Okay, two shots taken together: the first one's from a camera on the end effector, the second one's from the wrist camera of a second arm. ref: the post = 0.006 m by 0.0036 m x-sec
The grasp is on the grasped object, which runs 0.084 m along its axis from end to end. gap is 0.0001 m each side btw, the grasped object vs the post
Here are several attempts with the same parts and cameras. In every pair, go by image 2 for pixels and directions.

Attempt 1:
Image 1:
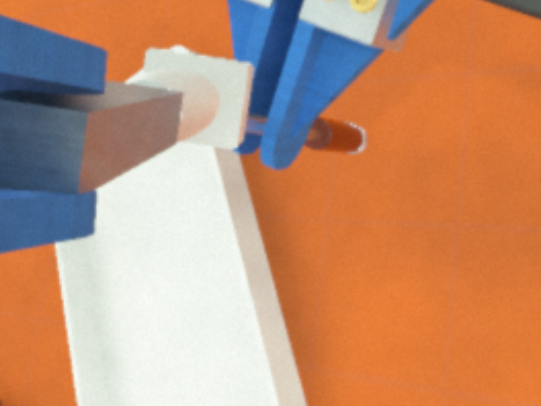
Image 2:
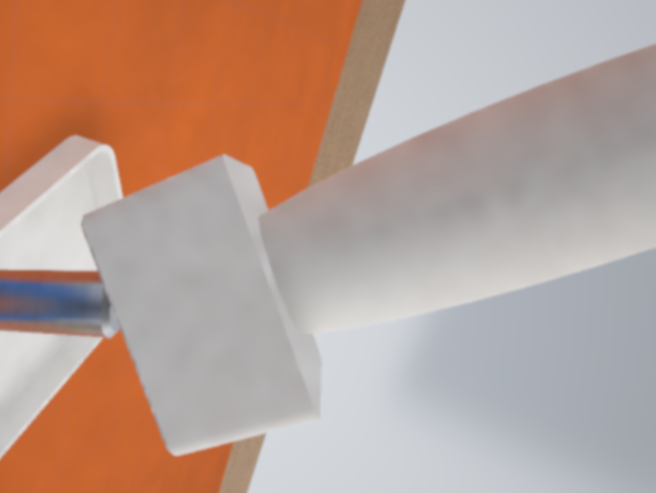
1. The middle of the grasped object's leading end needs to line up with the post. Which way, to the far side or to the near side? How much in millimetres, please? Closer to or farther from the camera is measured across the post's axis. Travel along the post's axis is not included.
Far side, 3.4 mm
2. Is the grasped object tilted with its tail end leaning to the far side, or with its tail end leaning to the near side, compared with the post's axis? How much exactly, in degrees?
Far side, 1°
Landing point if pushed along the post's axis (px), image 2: (98, 315)
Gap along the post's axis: 5.3 mm

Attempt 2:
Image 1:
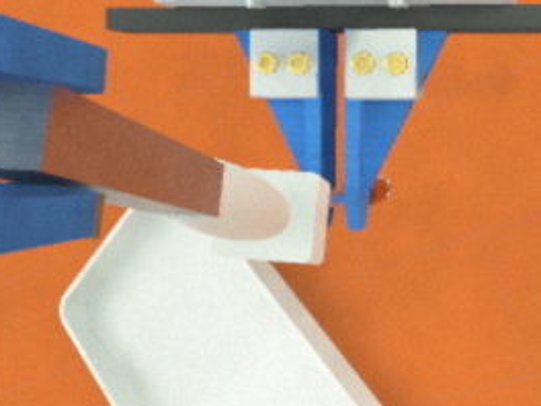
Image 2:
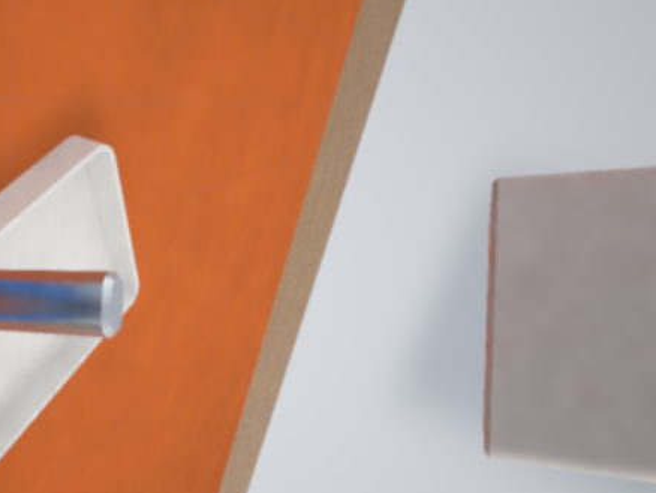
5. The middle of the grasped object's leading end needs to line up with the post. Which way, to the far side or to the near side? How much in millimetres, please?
Near side, 2.0 mm
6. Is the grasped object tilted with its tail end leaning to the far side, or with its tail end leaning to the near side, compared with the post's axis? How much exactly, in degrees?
Near side, 9°
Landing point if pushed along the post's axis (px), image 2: (126, 305)
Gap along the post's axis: 29.5 mm

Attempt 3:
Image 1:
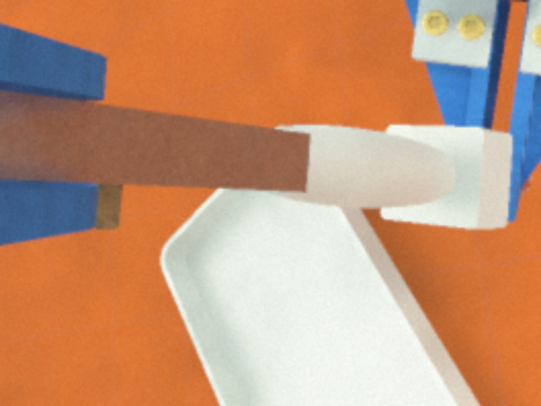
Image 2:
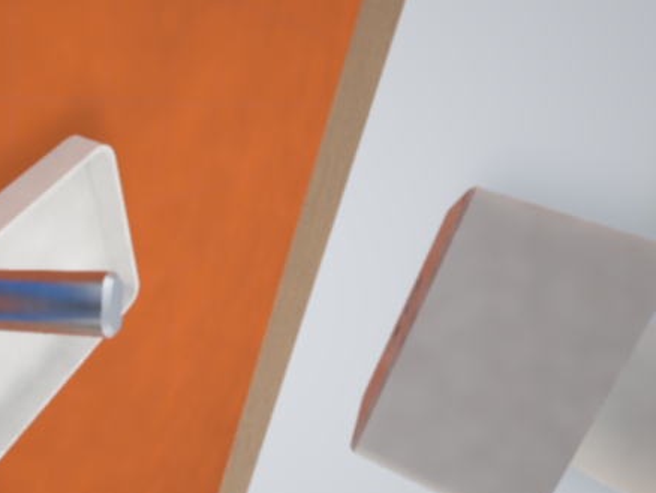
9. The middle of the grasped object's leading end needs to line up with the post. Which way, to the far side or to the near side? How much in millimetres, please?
Far side, 1.2 mm
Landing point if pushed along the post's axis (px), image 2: (110, 303)
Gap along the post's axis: 23.7 mm

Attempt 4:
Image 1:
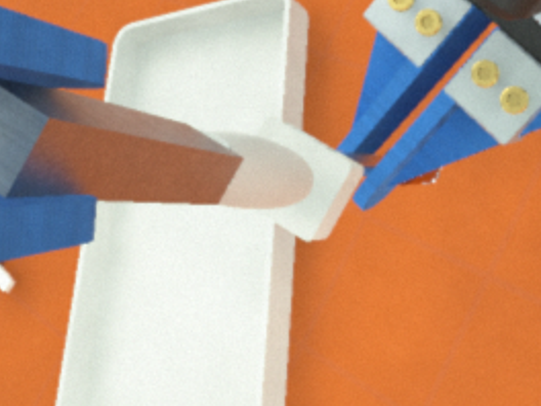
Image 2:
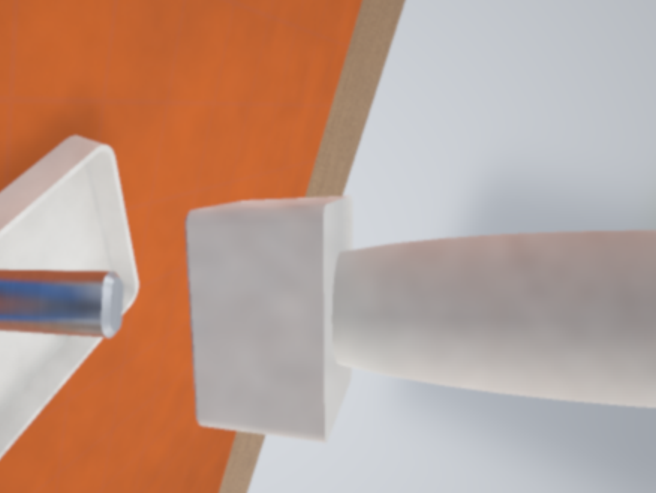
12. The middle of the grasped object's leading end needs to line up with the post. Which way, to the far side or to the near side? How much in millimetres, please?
Near side, 4.1 mm
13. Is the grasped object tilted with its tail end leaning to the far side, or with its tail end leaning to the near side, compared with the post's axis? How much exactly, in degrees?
Near side, 4°
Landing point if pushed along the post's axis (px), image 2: (136, 300)
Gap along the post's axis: 8.6 mm

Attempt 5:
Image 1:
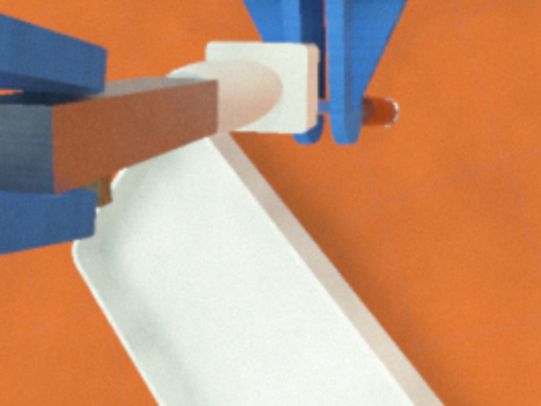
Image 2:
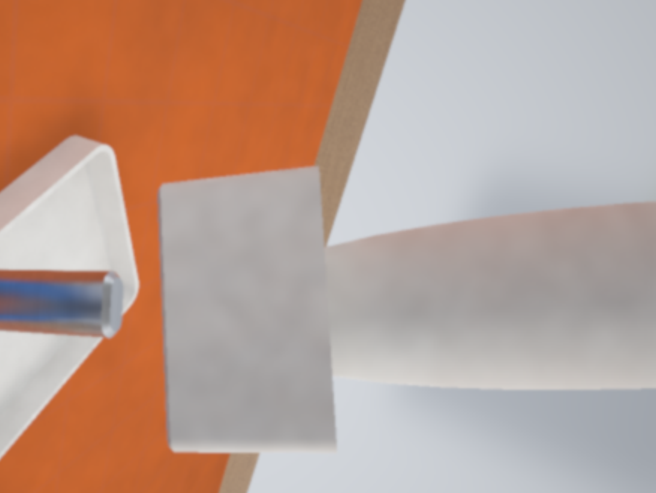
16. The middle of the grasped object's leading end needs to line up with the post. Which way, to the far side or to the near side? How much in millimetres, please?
Far side, 3.6 mm
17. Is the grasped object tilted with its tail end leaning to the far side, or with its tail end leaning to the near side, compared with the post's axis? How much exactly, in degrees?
Far side, 6°
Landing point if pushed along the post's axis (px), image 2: (96, 314)
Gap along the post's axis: 8.0 mm
